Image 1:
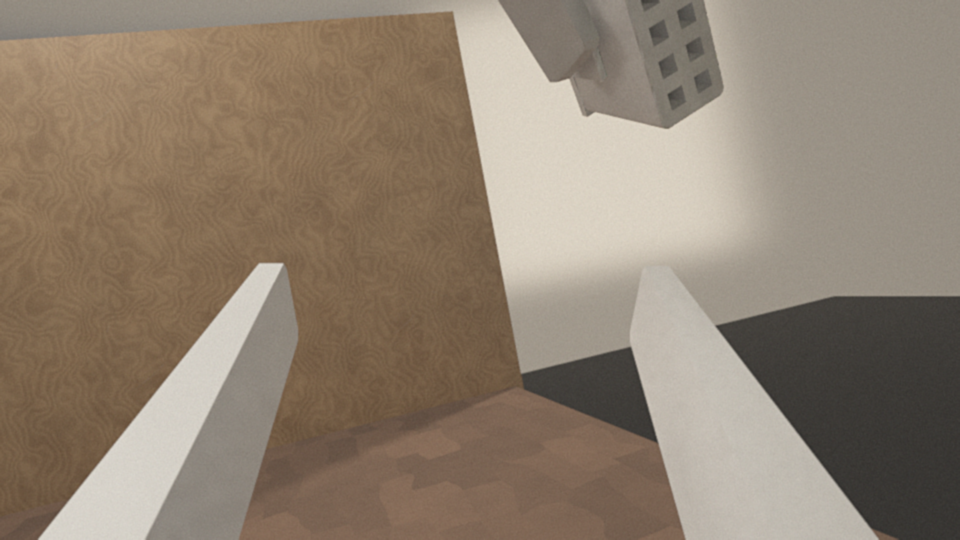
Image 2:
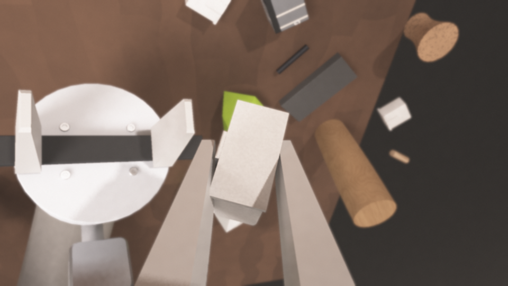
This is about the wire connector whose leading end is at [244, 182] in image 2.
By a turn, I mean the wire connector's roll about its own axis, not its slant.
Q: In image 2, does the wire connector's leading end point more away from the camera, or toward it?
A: away
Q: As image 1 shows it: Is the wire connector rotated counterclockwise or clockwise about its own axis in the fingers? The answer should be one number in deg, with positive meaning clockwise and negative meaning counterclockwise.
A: -14.2
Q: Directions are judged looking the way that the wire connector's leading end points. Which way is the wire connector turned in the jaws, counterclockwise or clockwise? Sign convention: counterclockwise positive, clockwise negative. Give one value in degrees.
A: -14.2
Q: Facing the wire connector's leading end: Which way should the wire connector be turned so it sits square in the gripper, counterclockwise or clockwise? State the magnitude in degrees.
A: clockwise, 14.2°
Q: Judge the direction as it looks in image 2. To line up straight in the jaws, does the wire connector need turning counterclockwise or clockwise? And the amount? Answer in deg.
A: counterclockwise, 14.2°
